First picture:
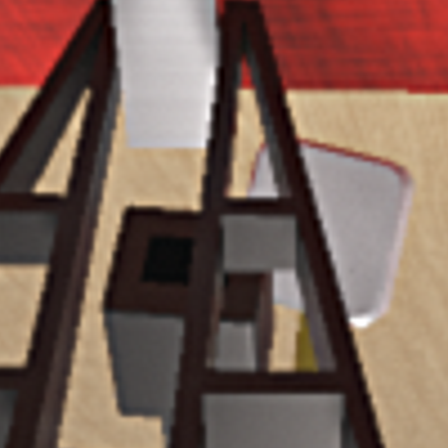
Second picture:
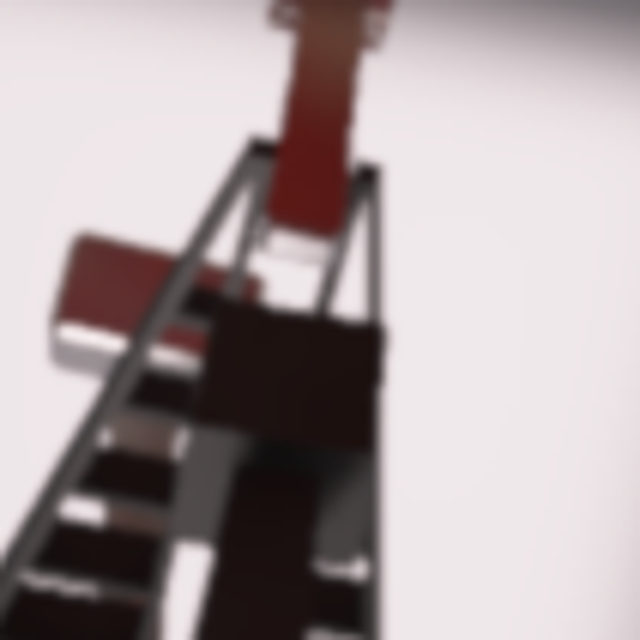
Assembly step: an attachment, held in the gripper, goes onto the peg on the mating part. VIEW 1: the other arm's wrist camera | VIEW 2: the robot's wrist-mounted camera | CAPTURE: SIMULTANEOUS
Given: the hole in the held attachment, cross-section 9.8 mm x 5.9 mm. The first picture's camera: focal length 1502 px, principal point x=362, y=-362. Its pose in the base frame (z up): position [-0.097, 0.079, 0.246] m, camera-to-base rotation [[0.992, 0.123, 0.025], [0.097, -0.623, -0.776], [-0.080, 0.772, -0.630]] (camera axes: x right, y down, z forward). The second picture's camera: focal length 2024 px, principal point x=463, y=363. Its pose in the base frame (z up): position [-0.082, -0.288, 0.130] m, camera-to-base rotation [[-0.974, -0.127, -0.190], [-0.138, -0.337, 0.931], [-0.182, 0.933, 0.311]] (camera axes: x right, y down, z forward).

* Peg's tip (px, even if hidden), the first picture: x=178, y=132
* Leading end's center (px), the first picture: x=187, y=261
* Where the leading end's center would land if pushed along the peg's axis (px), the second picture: x=313, y=216
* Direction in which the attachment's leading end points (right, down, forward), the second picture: [0.02, -0.56, 0.83]
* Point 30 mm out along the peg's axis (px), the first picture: x=190, y=301
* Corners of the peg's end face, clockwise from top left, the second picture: x=272, y=230, x=330, y=244, x=324, y=264, x=266, y=251
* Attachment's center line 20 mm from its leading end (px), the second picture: x=275, y=485
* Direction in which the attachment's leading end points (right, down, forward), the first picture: [0.01, -0.82, -0.58]
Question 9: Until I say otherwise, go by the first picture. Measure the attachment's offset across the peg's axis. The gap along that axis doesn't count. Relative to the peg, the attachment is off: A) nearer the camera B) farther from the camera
B
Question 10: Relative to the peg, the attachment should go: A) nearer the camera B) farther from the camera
A
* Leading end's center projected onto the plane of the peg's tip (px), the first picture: x=175, y=95
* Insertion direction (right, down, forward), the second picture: [0.00, -0.56, 0.83]
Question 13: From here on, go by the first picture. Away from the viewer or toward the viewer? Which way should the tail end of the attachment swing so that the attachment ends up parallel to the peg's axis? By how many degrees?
Away, 0.3°
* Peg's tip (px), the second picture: x=298, y=247
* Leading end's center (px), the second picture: x=294, y=363
